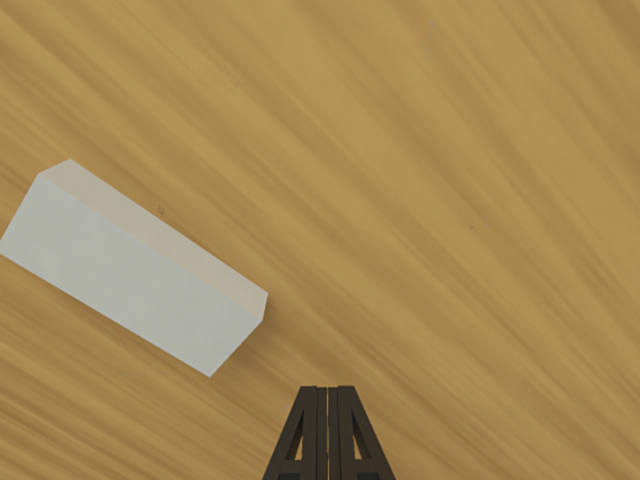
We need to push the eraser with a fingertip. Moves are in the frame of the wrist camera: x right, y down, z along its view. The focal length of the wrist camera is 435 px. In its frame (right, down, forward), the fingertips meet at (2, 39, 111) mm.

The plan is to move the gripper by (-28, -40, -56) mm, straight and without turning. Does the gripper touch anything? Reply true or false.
false
